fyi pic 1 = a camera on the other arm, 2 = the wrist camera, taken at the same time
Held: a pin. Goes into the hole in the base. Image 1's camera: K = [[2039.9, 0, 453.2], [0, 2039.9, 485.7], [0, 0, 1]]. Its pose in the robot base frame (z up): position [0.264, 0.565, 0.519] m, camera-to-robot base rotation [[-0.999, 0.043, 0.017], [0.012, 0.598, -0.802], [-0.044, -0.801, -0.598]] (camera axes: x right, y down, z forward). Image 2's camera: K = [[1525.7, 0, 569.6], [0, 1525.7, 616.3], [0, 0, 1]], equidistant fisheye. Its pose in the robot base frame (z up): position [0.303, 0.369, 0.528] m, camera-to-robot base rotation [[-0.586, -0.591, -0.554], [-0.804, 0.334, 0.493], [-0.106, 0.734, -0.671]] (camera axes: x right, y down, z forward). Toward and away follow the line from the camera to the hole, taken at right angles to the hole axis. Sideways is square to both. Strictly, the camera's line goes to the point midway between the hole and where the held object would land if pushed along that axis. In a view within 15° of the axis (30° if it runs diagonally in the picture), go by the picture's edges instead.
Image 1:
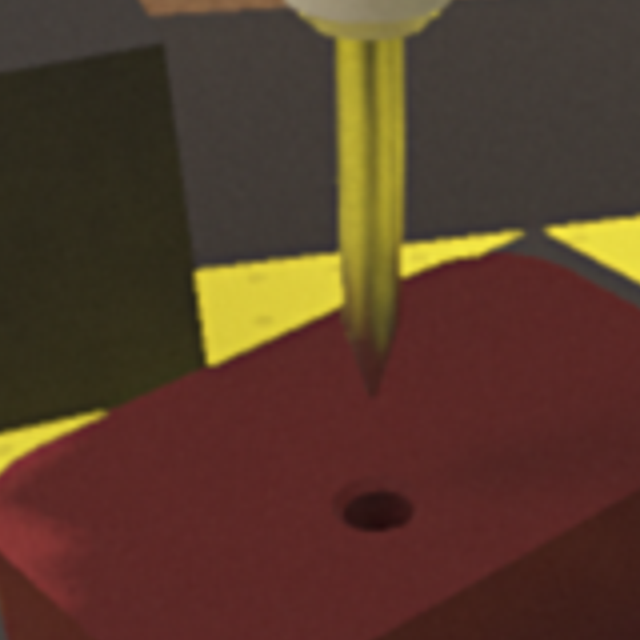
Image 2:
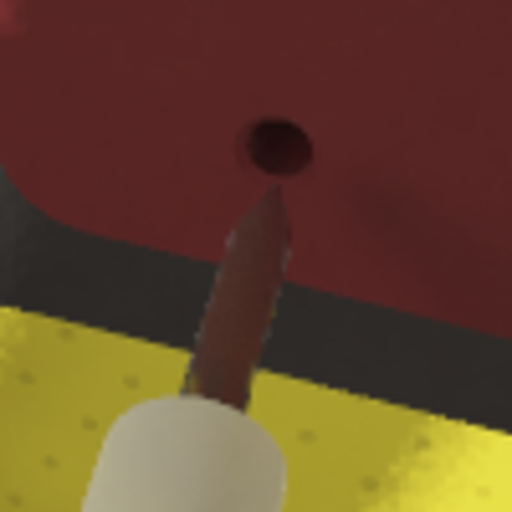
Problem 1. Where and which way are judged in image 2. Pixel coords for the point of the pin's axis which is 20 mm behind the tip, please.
(229, 344)
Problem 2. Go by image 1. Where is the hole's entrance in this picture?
(378, 502)
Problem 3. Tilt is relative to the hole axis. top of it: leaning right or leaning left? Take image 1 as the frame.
right
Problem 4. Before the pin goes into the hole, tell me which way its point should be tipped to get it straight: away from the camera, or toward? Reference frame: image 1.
Away
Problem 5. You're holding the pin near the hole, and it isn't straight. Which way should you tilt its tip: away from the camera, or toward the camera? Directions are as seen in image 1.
away
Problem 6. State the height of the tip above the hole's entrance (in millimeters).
8.3
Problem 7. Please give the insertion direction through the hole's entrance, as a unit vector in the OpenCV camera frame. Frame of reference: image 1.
[0.04, 0.80, 0.60]
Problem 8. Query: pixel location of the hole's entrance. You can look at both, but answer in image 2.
(276, 153)
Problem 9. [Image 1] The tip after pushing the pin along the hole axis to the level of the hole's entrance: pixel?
(379, 480)
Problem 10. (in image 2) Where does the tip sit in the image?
(277, 188)
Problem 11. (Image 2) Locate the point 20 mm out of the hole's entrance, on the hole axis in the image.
(208, 292)
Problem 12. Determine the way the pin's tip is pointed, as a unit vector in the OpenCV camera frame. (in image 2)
[0.01, -0.74, 0.67]
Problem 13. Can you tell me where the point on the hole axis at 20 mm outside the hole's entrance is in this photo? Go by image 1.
(360, 288)
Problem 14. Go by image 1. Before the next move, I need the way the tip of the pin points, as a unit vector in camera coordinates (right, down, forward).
[-0.01, 0.84, 0.54]
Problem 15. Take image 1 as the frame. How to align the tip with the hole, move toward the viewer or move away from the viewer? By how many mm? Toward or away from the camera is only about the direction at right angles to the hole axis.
3.0 mm toward
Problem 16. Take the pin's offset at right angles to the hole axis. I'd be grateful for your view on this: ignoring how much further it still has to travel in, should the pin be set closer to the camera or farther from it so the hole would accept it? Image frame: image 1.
closer
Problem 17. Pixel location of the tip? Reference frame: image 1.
(372, 396)
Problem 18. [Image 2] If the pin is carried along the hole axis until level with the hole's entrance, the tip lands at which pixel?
(302, 136)
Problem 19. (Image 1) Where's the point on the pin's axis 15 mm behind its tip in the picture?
(370, 222)
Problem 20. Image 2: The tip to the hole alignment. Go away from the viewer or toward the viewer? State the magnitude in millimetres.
2.7 mm away
